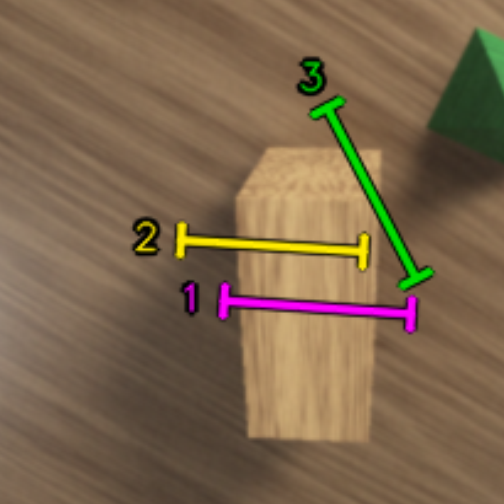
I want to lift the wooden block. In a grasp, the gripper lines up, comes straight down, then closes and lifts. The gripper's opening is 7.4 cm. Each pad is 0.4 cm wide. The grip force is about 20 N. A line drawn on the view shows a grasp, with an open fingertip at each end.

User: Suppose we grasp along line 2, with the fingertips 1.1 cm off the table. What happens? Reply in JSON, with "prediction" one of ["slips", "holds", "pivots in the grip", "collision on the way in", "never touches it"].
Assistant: {"prediction": "collision on the way in"}
